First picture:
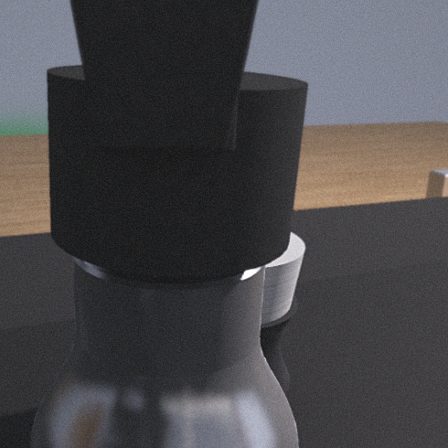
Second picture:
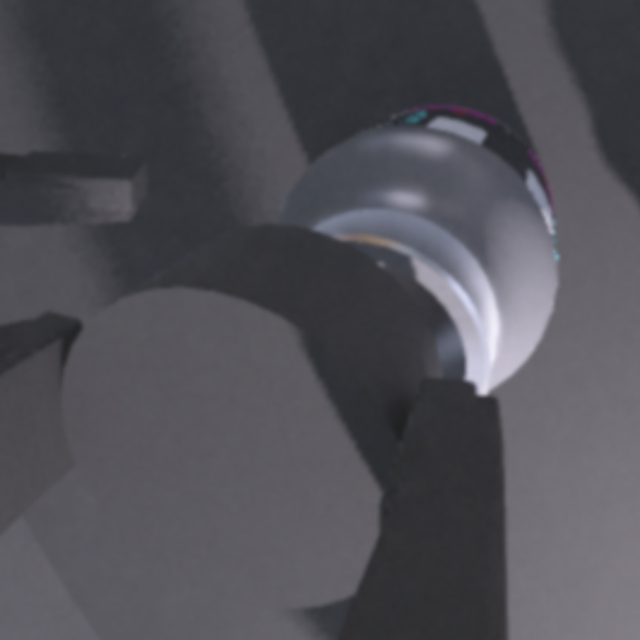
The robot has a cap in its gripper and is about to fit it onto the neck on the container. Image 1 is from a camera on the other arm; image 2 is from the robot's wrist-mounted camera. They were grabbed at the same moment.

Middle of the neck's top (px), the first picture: (169, 246)
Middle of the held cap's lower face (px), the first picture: (170, 230)
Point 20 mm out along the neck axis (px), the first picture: (172, 145)
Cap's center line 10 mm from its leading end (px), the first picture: (173, 176)
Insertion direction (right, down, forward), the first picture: [-0.03, 0.95, 0.32]
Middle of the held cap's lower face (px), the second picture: (294, 367)
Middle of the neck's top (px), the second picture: (361, 359)
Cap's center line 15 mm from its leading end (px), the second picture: (258, 417)
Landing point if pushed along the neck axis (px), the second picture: (306, 351)
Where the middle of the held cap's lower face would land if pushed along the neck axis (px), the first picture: (169, 262)
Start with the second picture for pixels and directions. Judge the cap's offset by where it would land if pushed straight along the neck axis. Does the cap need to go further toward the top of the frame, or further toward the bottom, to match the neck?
Further toward the bottom
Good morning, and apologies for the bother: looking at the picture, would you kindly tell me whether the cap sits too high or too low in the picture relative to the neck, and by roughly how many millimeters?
Too high, by 0.6 mm
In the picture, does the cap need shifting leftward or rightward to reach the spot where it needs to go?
It needs shifting rightward.
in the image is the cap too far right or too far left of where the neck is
too far left
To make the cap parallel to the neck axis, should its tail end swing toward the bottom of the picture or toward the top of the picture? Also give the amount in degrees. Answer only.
Up, 1°
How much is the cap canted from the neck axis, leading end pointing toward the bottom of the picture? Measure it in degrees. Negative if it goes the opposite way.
-1
